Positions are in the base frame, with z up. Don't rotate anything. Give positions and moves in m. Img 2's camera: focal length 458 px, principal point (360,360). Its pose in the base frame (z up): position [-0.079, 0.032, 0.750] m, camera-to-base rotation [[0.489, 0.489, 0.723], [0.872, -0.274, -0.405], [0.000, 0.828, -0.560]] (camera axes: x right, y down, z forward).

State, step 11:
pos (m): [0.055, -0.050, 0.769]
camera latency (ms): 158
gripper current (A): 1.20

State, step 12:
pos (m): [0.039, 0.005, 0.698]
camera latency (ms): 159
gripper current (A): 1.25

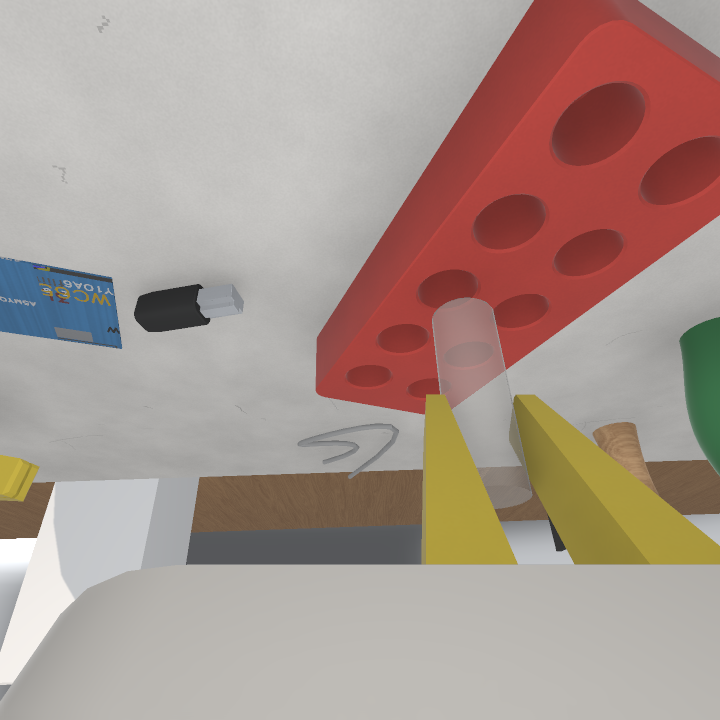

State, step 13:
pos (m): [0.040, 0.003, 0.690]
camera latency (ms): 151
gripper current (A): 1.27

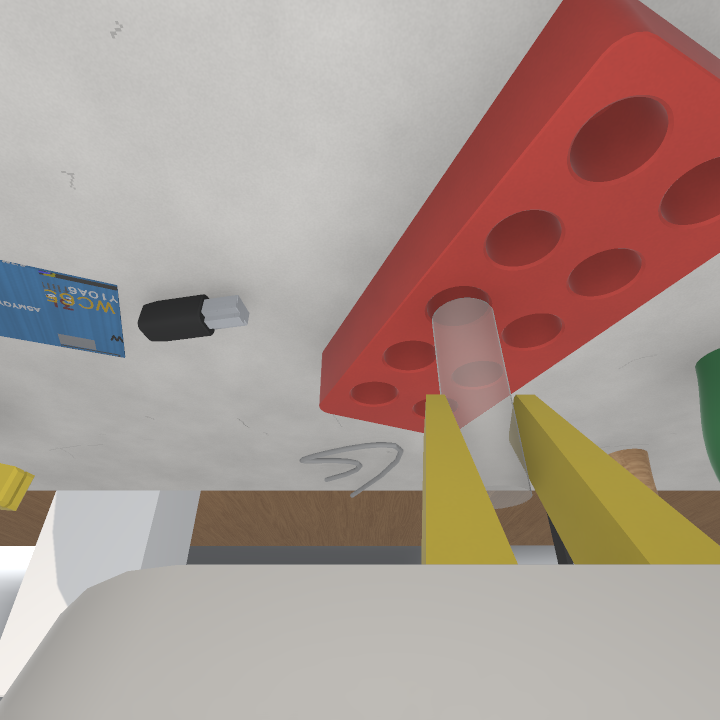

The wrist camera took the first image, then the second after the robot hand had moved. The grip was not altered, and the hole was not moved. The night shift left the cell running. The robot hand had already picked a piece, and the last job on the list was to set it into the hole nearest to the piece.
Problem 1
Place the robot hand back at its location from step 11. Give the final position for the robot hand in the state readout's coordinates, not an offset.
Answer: [0.055, -0.050, 0.769]
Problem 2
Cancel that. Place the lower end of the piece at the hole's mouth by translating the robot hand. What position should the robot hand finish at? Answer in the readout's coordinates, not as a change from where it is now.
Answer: [0.040, 0.002, 0.687]
